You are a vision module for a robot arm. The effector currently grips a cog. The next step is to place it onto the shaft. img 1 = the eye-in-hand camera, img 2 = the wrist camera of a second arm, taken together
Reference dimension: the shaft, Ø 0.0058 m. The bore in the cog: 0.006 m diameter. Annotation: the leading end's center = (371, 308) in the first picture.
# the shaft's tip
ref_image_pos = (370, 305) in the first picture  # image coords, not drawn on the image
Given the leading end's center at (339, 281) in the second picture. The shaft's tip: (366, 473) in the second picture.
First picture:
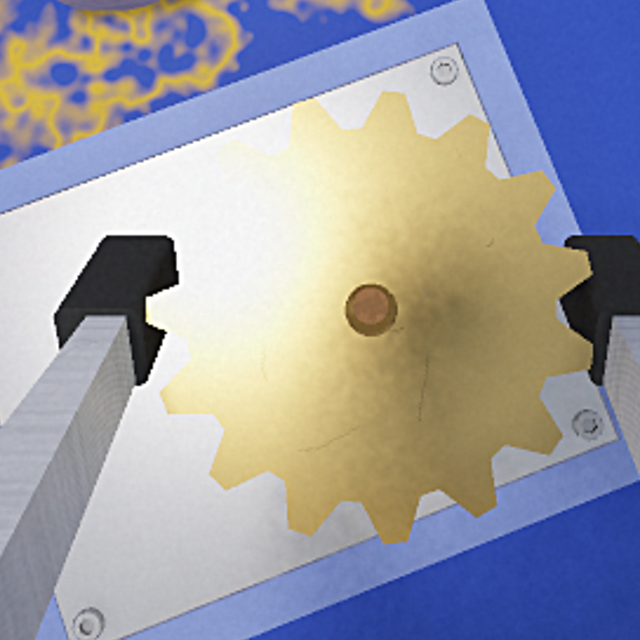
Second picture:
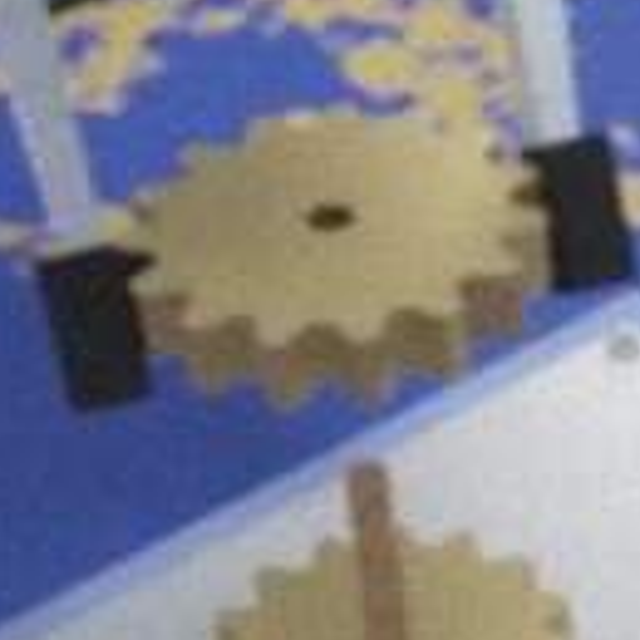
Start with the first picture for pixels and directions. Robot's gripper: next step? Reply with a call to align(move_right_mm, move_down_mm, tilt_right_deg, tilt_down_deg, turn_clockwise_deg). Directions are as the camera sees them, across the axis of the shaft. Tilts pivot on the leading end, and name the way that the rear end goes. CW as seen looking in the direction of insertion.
align(0.0, 0.0, 0, 0, 0)

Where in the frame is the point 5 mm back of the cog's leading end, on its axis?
(371, 309)

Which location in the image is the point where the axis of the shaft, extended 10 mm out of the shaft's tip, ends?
(370, 306)

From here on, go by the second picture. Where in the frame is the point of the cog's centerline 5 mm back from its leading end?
(335, 246)

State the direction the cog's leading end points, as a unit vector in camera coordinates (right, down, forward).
[0.06, 0.74, 0.66]

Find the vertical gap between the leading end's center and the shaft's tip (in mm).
29.4 mm

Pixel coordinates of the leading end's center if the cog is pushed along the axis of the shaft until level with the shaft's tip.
(366, 473)

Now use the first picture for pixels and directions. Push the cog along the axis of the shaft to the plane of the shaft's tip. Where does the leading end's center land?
(370, 305)

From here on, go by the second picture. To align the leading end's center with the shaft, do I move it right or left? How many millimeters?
0.0 mm
